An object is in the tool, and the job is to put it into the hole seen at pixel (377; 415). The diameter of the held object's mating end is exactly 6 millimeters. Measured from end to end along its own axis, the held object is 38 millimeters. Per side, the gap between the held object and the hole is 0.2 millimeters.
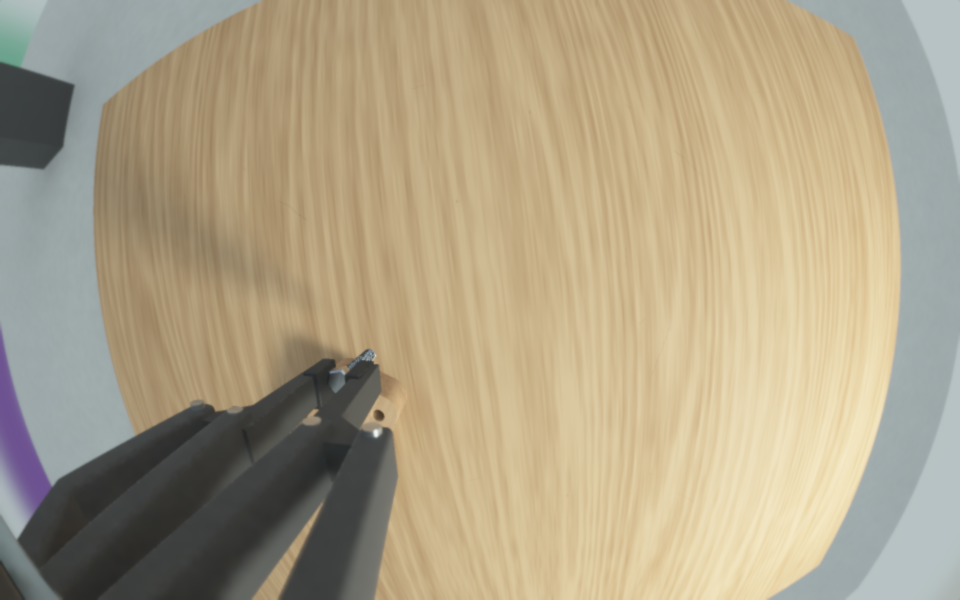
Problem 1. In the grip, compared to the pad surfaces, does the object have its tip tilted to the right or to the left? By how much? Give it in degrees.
0°

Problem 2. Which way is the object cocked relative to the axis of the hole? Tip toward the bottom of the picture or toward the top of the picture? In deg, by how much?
0°

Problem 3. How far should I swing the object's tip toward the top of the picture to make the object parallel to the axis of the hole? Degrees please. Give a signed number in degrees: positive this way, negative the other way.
0

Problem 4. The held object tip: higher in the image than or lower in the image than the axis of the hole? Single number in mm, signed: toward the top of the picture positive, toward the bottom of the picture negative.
35

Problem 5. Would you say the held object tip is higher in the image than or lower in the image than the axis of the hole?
Higher
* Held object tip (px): [369, 354]
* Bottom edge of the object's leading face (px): [370, 360]
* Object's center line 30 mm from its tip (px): [346, 376]
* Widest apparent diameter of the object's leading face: 13 px
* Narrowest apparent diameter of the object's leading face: 11 px
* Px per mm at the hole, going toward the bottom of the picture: 1.7
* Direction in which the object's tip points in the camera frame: [0.00, -0.13, 0.99]
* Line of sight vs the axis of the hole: 31°
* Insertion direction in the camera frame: [0.00, -0.13, 0.99]
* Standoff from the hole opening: 8 mm
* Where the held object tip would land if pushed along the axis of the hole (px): [374, 349]
